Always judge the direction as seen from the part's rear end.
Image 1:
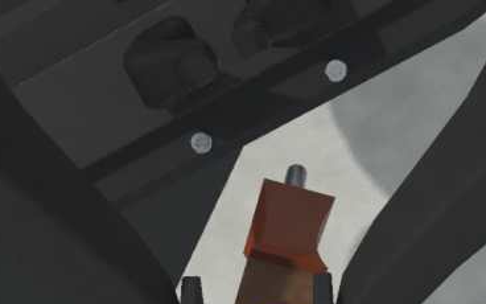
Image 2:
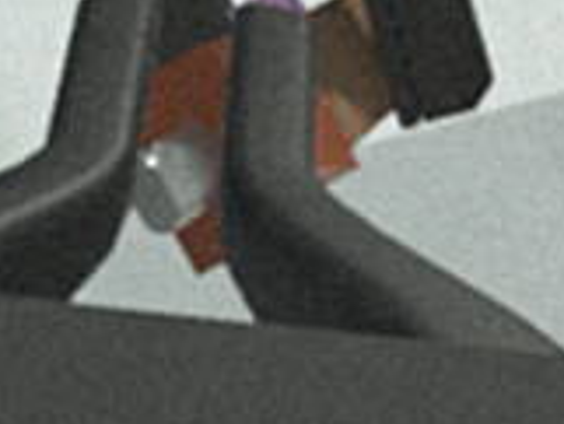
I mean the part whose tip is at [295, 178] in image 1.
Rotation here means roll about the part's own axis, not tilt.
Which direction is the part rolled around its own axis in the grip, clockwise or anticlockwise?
Clockwise

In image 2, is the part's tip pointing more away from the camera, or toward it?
Toward

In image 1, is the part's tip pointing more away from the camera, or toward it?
Away
